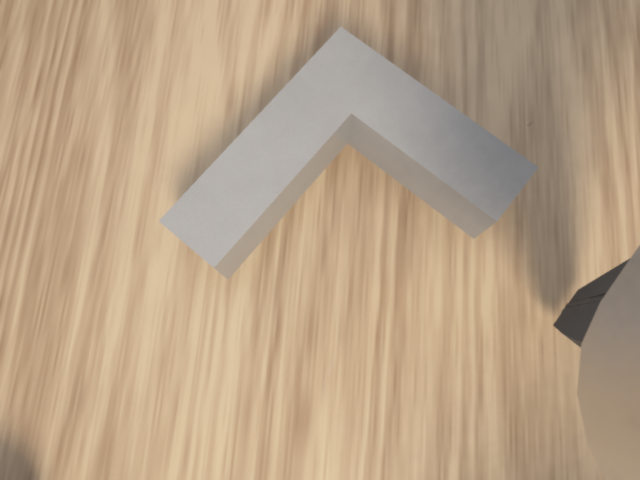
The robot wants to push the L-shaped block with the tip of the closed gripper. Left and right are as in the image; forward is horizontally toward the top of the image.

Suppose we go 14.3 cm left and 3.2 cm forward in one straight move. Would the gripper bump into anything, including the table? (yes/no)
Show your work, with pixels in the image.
Path of the gripper's tip: (571, 313) to (160, 223)
Height above the table: 0.8 cm to 0.8 cm
After 10.9 cm, a finger hits the L-shaped block at (249, 225).
Answer: yes
